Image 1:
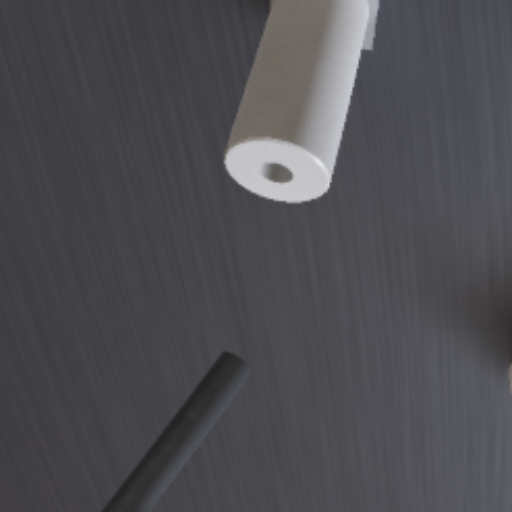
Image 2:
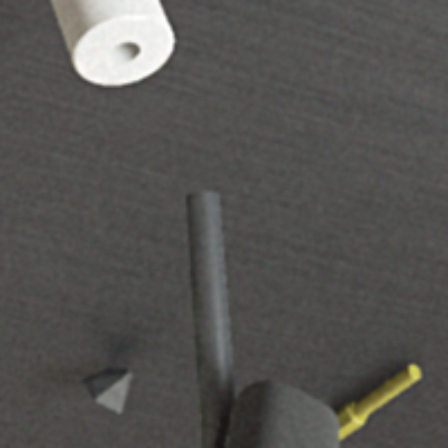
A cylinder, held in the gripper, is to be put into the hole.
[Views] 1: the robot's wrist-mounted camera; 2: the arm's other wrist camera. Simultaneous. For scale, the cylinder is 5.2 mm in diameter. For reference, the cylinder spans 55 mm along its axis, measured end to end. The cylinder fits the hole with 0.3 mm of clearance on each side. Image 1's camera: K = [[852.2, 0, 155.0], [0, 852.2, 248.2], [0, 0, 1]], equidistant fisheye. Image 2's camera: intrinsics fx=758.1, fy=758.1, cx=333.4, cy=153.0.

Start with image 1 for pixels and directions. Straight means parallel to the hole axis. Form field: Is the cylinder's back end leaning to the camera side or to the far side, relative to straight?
The back end leans 5° to the camera side.
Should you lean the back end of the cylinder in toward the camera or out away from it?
away
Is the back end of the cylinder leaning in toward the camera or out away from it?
toward
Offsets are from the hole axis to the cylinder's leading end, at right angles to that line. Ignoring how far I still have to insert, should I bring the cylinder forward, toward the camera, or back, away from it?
I should bring it forward.
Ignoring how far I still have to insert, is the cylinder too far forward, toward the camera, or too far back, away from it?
It's too far back.
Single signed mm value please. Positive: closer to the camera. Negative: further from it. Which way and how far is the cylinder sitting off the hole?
-2
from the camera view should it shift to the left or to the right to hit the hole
to the left
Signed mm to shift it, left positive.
2 mm
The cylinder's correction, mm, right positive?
-2 mm
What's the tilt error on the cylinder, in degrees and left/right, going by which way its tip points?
18° right
